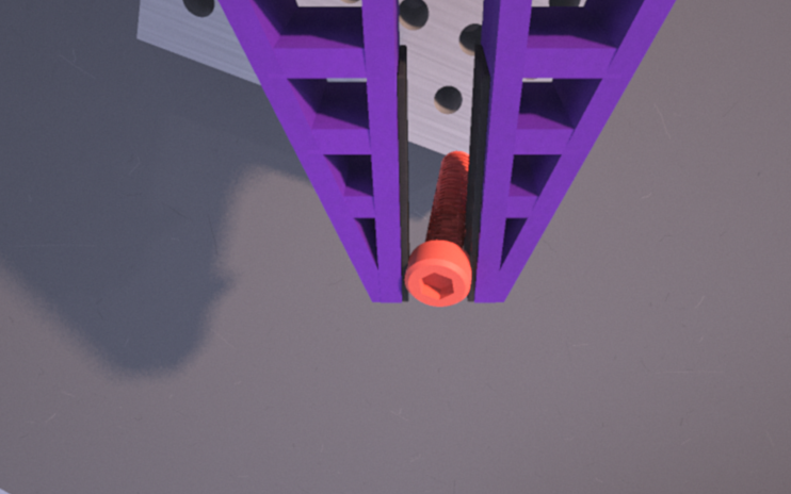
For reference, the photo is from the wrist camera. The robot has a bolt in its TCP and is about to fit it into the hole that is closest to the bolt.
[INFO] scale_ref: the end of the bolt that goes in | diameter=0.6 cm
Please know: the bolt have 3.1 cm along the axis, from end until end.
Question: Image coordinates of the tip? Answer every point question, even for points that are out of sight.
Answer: [458, 164]
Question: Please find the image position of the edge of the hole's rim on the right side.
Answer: [462, 98]
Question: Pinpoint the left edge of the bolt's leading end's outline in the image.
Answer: [441, 165]
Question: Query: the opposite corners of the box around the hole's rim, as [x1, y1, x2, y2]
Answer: [433, 85, 462, 114]
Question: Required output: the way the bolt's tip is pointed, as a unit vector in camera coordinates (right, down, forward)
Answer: [0.14, -0.72, 0.68]
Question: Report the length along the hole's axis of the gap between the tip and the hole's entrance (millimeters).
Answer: 38.6
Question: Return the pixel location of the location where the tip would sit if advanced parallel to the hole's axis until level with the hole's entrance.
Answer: [449, 86]
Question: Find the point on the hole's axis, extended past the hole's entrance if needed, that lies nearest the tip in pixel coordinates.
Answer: [455, 180]
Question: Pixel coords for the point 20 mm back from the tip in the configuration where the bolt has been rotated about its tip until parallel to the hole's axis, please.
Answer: [464, 225]
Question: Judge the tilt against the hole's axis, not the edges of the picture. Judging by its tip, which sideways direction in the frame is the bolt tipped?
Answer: Right
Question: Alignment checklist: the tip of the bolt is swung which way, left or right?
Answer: right
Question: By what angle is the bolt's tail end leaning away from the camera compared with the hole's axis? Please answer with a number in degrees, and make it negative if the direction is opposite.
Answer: 5.8
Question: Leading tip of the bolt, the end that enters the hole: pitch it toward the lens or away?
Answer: Away
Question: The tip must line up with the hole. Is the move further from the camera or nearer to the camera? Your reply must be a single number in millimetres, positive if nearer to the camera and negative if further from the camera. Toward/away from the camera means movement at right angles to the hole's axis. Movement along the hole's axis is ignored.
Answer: -3.0
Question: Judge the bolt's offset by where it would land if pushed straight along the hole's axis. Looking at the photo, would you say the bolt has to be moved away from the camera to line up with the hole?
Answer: Yes
